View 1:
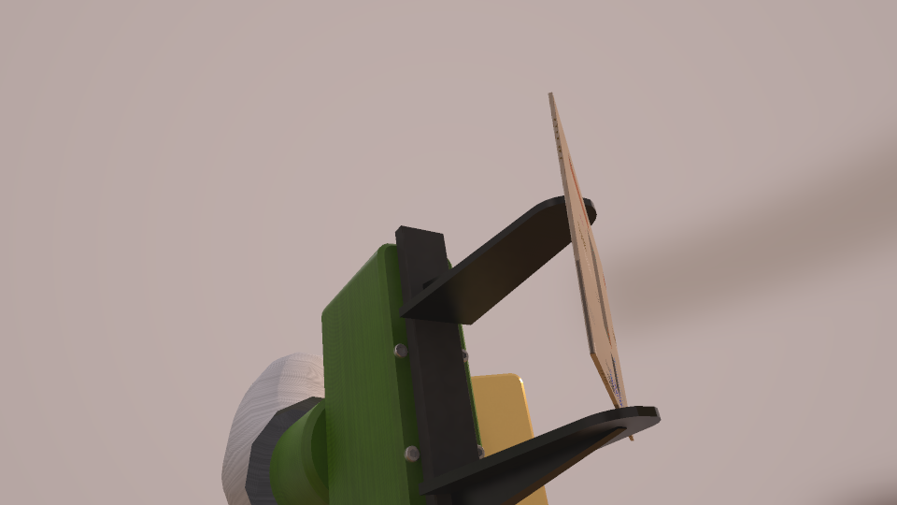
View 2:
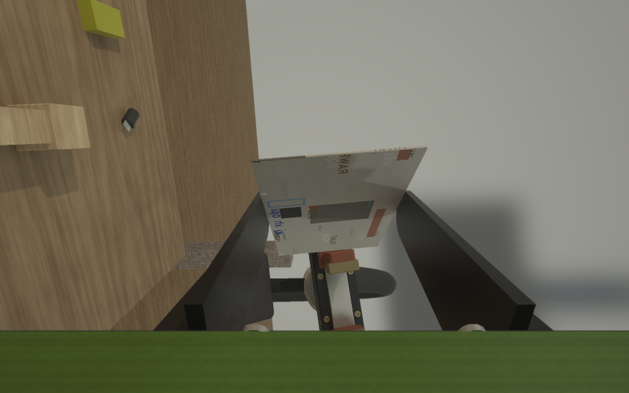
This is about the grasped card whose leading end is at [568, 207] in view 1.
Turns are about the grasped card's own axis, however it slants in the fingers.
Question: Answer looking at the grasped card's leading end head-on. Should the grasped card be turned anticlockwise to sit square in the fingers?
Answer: Yes
